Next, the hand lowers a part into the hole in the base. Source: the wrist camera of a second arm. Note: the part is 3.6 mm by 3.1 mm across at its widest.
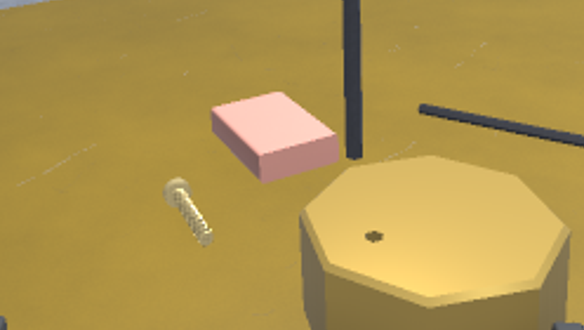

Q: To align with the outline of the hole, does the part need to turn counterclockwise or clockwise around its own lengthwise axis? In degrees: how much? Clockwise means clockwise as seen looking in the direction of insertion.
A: Unclear from this view: somewhere between 14° clockwise and 39° counterclockwise. I'd look again from closer, or from another side.
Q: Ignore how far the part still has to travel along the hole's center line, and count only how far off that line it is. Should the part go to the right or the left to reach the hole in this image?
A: The right
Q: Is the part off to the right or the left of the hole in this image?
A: The left
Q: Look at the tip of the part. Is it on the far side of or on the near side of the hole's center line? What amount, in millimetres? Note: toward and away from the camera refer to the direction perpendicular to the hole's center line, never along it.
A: Near side, 2 mm
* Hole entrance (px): (374, 236)
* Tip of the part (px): (354, 156)
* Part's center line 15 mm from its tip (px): (353, 83)
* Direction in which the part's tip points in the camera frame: [0.05, 0.96, 0.29]
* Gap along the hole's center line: 19 mm
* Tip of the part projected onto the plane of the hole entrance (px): (356, 243)
